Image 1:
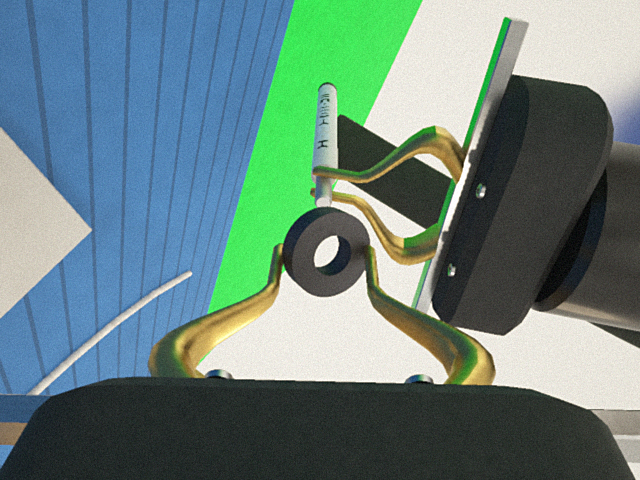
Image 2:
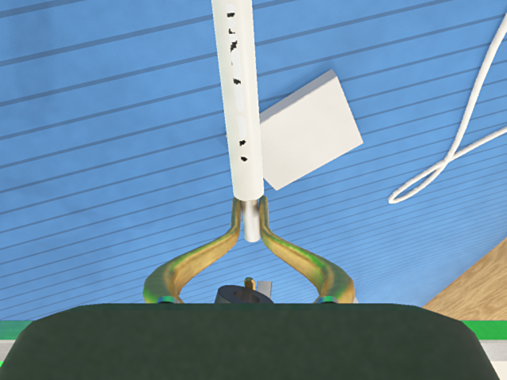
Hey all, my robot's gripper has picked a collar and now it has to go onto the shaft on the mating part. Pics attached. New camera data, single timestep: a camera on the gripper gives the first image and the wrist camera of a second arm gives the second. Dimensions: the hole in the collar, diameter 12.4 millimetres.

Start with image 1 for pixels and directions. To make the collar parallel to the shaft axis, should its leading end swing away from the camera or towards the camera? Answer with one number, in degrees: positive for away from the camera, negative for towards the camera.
-20
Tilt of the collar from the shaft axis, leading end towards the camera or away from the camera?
Away
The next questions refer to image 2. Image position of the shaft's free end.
(252, 238)
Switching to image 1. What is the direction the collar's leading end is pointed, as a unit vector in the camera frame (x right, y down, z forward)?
[-0.47, -0.29, 0.83]
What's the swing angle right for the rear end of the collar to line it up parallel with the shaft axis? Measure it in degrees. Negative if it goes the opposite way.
-29
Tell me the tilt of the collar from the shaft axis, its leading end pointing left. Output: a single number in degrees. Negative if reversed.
29
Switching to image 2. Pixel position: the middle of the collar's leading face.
(246, 296)
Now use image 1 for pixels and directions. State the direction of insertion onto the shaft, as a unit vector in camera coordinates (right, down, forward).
[0.03, -0.61, 0.79]
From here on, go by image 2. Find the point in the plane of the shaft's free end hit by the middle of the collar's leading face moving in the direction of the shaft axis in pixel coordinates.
(240, 238)
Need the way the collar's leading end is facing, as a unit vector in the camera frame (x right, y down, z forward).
[0.28, -0.96, -0.03]
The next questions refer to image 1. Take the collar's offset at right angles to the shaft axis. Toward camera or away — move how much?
5.1 mm away from the camera.
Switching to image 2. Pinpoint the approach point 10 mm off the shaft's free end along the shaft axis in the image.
(254, 257)
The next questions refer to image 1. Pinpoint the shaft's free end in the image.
(323, 203)
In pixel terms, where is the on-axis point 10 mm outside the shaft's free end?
(322, 218)
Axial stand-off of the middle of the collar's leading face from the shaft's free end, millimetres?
32.9 mm
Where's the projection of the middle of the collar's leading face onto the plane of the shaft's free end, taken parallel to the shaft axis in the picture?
(323, 191)
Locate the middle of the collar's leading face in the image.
(320, 247)
